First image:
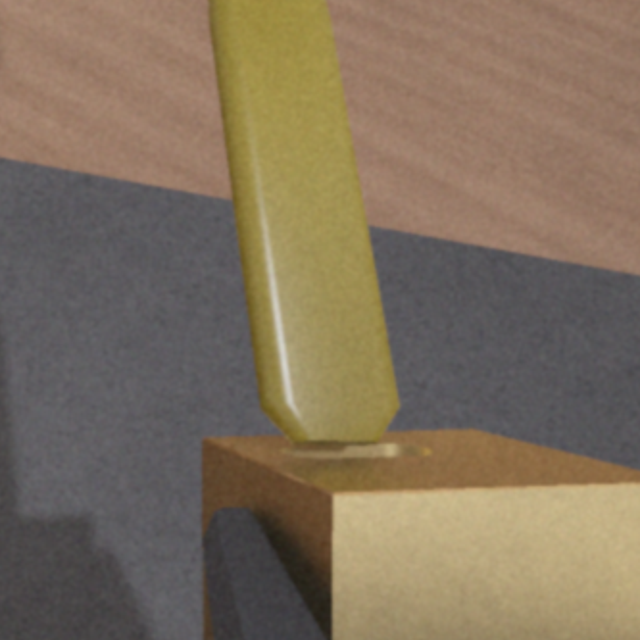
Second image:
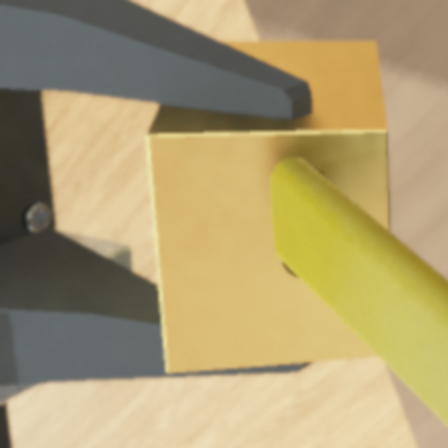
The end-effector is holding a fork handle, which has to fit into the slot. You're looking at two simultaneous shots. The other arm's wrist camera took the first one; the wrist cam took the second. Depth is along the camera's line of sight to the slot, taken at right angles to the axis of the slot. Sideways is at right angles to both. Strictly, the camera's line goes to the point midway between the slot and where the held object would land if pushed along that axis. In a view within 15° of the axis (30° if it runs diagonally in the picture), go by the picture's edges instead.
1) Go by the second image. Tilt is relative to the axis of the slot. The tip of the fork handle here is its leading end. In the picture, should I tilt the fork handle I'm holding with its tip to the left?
No
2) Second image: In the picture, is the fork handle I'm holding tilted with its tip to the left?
Yes
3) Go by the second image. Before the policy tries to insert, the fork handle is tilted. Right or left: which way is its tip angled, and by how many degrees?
Left, 21 degrees
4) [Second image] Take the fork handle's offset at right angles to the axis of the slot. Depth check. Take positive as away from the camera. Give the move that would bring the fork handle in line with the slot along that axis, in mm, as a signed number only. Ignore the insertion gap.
+4
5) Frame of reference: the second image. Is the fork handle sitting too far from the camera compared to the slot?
No
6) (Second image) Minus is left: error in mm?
-3 mm
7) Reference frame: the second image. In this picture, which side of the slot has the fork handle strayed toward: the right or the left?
It has strayed toward the left.
